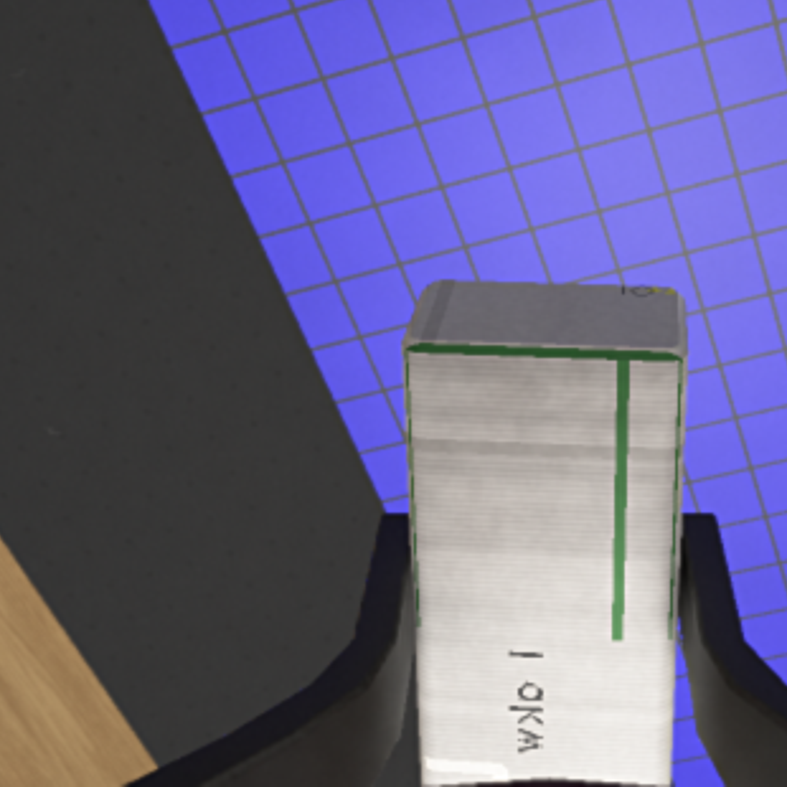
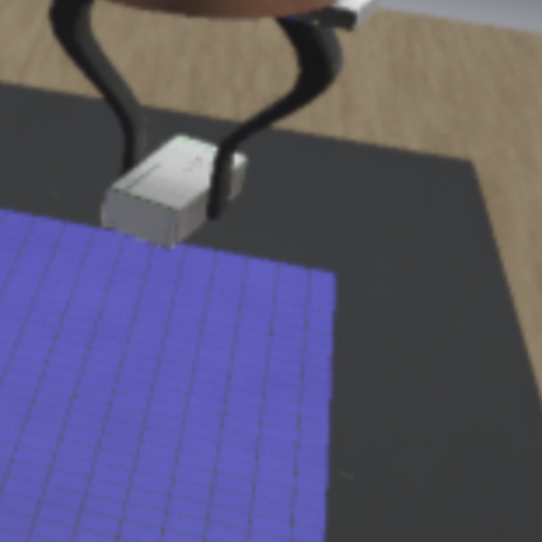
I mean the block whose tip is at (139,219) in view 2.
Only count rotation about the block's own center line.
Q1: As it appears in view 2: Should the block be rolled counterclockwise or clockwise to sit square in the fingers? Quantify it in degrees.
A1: counterclockwise, 4°
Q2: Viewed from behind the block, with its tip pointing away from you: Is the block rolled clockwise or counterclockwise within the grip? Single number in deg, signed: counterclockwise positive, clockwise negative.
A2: +4
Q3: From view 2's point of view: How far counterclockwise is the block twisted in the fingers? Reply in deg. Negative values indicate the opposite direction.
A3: -4
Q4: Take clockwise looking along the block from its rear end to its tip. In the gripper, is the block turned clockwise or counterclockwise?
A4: counterclockwise
